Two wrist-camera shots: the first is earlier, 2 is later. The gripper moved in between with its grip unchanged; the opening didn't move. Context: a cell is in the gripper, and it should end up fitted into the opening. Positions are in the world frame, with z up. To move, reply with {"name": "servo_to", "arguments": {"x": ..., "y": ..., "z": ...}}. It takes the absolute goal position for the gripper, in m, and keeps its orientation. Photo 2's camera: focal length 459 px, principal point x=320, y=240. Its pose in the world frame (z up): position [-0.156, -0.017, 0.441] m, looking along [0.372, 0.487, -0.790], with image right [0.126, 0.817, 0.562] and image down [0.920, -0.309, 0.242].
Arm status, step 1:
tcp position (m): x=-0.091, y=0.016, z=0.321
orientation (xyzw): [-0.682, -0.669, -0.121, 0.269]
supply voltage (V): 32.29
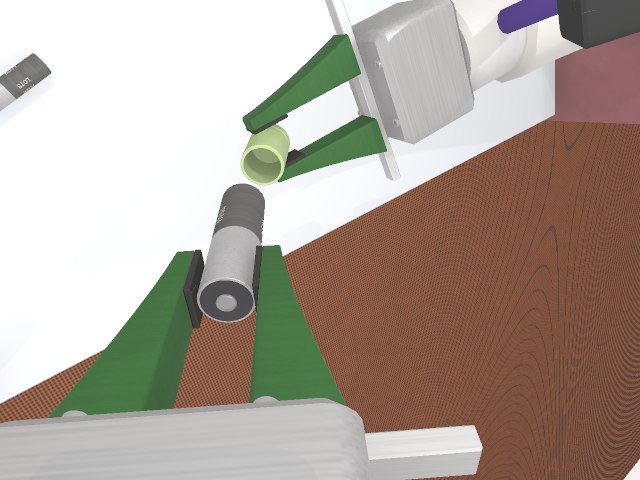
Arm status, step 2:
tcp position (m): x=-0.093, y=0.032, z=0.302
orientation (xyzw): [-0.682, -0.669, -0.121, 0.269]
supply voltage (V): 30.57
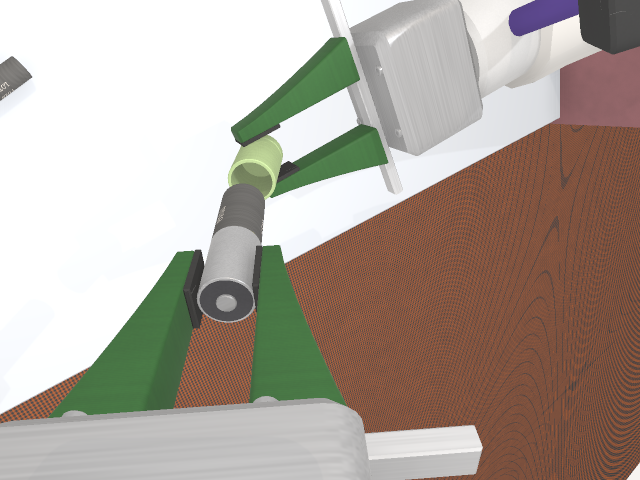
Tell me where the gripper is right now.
x=-0.093, y=0.032, z=0.302
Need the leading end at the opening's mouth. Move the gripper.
{"name": "servo_to", "arguments": {"x": -0.096, "y": 0.046, "z": 0.283}}
